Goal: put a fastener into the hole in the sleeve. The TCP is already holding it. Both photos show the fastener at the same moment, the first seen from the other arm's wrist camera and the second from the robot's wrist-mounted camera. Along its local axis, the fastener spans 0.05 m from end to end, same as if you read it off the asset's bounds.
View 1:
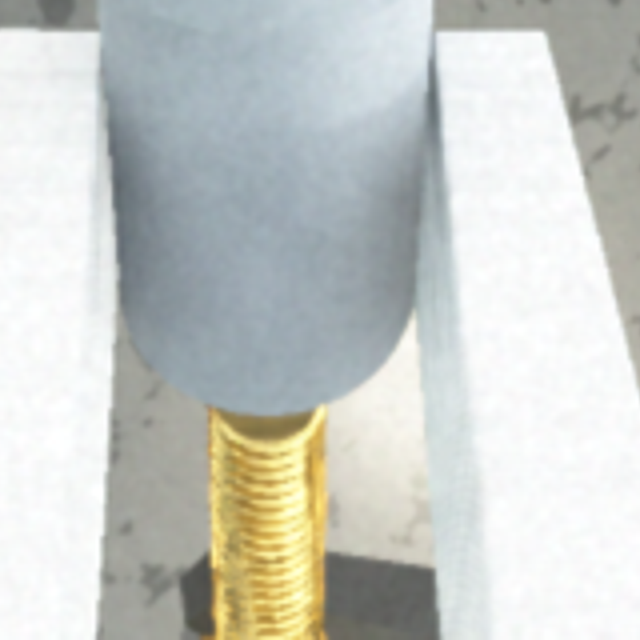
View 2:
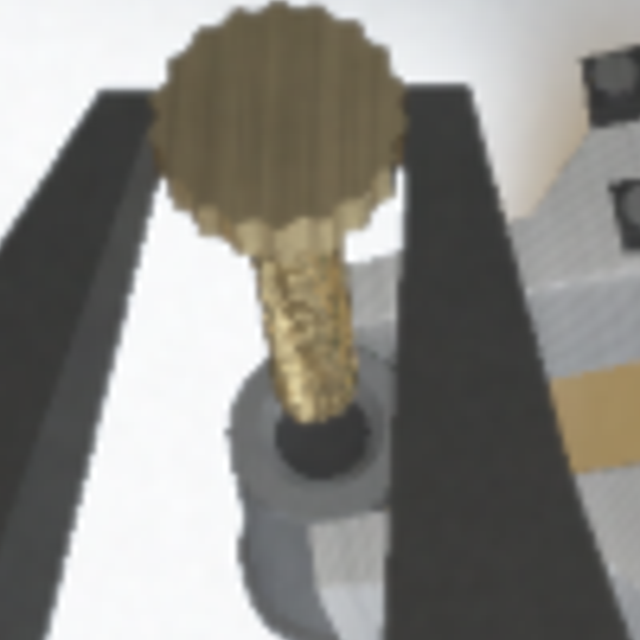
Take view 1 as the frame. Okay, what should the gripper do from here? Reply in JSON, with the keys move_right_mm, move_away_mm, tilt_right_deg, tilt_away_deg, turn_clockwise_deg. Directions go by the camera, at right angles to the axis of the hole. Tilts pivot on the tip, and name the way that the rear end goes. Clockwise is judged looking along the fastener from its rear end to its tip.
{"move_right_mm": 0.1, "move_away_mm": 0.0, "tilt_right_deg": 0, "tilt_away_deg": 0, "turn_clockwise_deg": 0}
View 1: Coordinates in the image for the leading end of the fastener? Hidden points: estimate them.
(267,391)
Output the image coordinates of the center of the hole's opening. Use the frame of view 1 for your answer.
(267,282)
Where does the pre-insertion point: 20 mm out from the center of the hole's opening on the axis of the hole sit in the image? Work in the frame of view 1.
(268,473)
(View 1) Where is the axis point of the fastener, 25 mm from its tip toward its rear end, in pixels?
(268,603)
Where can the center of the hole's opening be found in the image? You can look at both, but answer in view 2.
(321,427)
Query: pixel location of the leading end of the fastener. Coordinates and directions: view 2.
(315,380)
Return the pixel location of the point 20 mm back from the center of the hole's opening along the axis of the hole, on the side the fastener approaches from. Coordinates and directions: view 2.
(309,339)
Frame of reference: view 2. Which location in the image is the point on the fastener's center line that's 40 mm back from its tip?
(286,172)
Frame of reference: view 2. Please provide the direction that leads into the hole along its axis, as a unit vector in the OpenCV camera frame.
[0.02, 0.61, 0.79]
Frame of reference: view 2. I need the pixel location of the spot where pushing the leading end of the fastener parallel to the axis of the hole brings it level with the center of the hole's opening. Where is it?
(321,426)
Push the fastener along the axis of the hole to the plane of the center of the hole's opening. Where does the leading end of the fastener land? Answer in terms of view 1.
(266,282)
